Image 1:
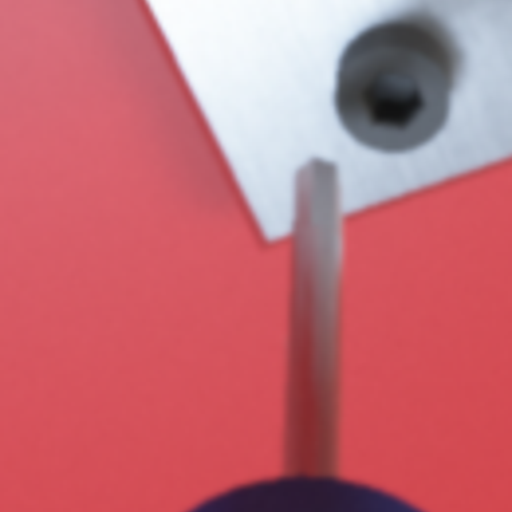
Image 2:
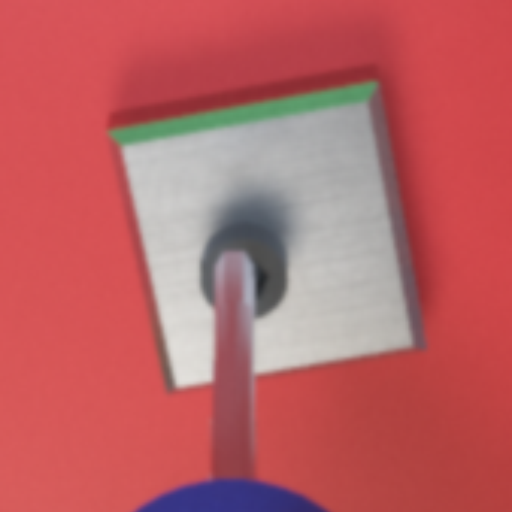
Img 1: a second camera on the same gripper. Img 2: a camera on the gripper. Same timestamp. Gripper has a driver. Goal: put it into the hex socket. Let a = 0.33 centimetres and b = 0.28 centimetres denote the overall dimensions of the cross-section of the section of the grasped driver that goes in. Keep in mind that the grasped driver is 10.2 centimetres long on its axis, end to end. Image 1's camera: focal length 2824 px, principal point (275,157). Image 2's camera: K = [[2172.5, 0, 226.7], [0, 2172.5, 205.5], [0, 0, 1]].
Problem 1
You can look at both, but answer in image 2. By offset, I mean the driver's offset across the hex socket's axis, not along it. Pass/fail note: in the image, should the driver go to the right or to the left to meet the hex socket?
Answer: To the right

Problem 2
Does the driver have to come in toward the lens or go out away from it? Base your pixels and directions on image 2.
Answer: out

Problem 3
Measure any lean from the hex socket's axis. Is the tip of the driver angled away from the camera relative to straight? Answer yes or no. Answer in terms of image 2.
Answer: no

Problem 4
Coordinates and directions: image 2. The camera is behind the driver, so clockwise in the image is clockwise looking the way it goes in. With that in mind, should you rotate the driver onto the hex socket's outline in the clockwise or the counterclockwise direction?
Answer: Rotate it in the counterclockwise direction.

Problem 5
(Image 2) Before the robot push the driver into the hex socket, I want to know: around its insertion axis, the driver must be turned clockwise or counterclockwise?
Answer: Counterclockwise

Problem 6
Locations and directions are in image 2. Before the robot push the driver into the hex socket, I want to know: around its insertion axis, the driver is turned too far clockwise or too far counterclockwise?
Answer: Too far clockwise
